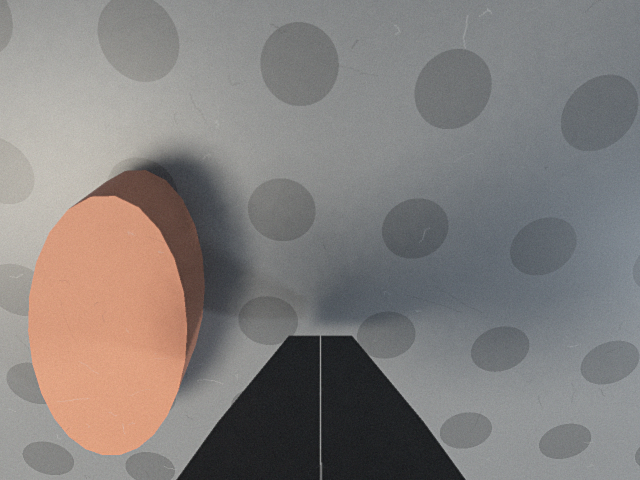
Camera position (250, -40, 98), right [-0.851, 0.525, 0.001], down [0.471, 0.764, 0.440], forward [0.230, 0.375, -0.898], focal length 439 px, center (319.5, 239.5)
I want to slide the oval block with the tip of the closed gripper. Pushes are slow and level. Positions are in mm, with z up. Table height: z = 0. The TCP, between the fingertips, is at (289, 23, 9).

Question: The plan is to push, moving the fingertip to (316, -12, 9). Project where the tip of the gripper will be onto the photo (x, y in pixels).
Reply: (149, 293)

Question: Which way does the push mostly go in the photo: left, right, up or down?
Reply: left

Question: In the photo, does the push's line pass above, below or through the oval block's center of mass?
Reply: Above it

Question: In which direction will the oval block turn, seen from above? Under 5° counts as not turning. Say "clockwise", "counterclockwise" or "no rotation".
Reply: counterclockwise

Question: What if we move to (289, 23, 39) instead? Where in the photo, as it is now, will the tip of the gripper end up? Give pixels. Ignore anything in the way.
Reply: (320, 447)
